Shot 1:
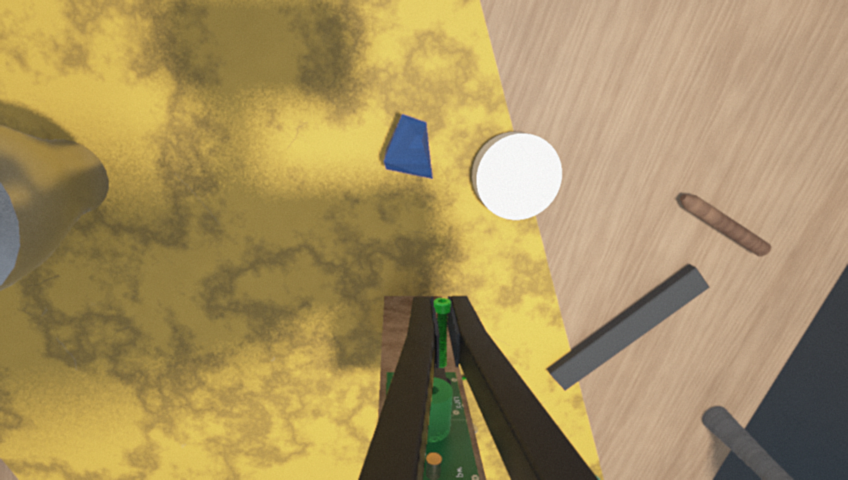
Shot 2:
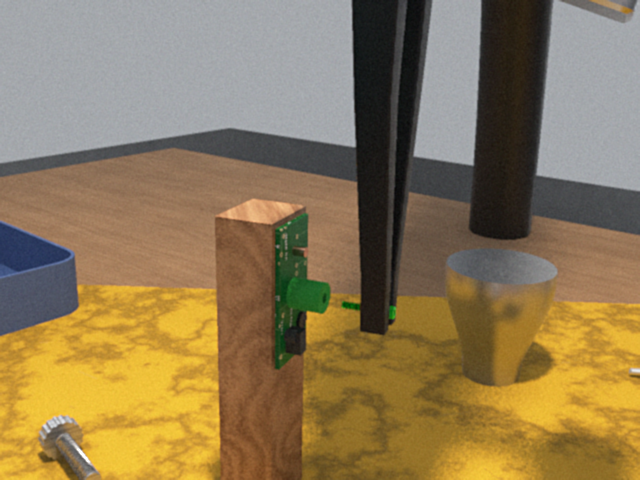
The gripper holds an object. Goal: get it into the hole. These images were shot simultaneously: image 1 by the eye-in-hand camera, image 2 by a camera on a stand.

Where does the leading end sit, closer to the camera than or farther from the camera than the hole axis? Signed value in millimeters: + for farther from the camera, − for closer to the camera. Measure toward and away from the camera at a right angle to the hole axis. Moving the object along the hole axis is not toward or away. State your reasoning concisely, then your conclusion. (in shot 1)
Shot 1: leading end at (441, 364), hole at (431, 390)
Shot 2: leading end at (342, 304), hole at (324, 298)
Let g be the gap along the axis, d the offset away from shot 1's camera, and s the offset to the right in shot 1
s ≈ 2.5 mm
In shot 1 it looks 7.1 mm out along the axis: 0.8 g + 0.6 d - 0.01 s = 7.1
In shot 2 it looks 1.1 mm across the axis (down is positive): 0.96 d + 0.28 s = 1.1
Solving: g = 8.6 mm, d = 0.4 mm
Answer: 0.4
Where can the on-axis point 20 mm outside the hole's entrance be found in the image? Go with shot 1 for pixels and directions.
(435, 330)
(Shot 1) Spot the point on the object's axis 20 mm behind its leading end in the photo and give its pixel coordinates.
(442, 303)
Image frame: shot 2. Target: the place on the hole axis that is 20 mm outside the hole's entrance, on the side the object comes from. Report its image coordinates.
(372, 306)
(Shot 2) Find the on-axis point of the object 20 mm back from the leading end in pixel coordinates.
(393, 312)
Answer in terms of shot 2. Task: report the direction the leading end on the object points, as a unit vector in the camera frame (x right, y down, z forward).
[-0.94, -0.12, 0.33]
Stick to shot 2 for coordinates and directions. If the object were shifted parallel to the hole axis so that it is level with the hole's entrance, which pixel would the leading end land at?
(321, 300)
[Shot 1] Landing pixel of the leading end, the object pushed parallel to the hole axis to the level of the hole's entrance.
(440, 389)
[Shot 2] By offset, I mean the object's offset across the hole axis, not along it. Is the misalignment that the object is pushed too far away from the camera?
No
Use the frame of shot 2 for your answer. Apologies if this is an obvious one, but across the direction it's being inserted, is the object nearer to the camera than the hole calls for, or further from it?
nearer
